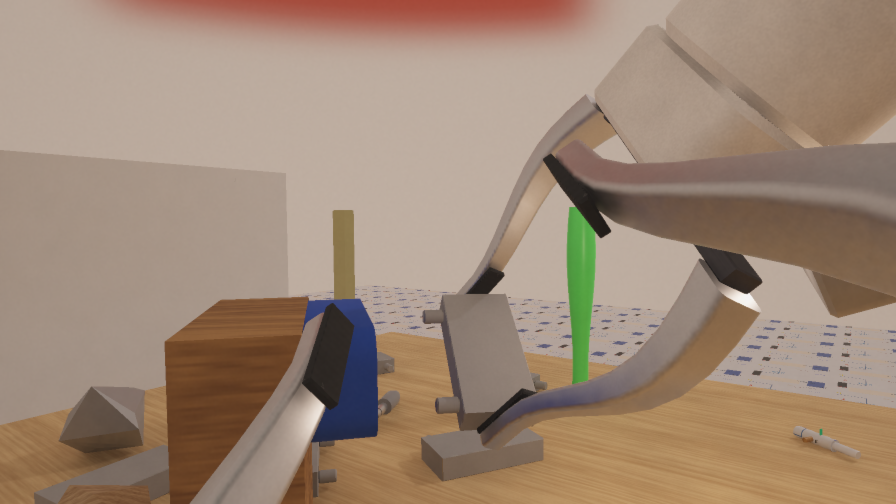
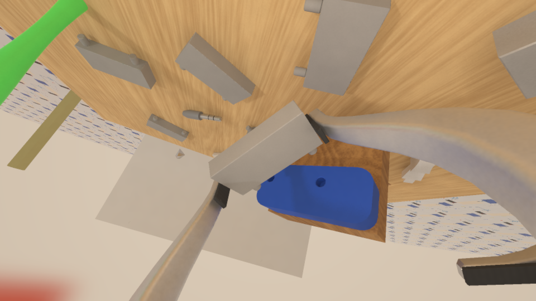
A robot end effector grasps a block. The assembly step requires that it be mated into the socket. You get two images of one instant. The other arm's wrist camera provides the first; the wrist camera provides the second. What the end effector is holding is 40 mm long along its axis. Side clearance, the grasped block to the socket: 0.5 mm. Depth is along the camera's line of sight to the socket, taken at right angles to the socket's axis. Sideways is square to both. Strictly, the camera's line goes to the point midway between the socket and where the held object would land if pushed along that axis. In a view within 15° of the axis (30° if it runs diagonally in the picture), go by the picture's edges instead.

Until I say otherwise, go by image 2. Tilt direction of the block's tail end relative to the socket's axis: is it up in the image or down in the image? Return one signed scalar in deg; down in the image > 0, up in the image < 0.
-2
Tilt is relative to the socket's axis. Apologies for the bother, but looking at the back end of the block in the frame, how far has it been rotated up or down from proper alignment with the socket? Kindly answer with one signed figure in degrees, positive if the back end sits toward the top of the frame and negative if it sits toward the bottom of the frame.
+2°
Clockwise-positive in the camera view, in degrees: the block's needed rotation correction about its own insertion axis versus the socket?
39°
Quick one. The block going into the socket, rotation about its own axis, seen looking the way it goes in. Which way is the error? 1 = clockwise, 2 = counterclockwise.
2
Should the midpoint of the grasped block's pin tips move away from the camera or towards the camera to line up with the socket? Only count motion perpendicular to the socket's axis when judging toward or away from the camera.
Away
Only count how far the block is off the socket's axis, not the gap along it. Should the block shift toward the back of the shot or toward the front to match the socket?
Toward the back
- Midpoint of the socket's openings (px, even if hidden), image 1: (364, 363)
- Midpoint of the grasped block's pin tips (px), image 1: (429, 358)
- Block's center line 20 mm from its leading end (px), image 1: (474, 356)
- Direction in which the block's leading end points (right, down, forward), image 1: [-0.98, 0.00, -0.20]
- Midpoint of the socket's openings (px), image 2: (293, 179)
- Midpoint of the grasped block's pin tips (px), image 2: (284, 169)
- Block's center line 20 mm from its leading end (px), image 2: (269, 156)
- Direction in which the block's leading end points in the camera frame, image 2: [0.52, 0.48, 0.70]
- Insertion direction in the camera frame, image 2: [0.55, 0.47, 0.69]
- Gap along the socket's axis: 26.6 mm
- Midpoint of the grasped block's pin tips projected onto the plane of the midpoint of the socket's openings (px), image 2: (301, 183)
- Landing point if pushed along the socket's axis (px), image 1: (365, 362)
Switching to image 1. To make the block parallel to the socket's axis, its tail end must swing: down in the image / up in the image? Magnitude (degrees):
1 degree up
